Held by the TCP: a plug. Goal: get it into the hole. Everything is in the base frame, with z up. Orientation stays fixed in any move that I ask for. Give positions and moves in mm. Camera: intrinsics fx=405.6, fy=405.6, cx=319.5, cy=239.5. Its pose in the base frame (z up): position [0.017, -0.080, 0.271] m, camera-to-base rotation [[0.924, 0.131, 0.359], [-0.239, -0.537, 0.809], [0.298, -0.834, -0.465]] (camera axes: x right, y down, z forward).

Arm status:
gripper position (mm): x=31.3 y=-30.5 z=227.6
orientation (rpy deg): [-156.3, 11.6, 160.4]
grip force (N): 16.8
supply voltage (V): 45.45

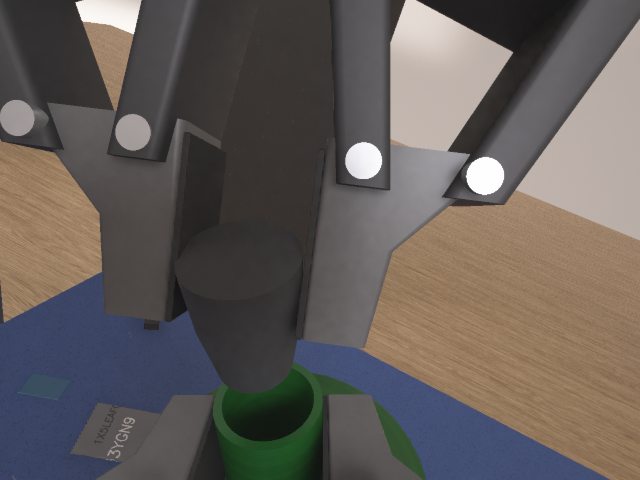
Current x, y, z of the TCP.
x=31.3 y=-30.5 z=227.6
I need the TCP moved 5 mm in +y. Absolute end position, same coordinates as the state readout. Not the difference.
x=31.3 y=-25.5 z=227.6
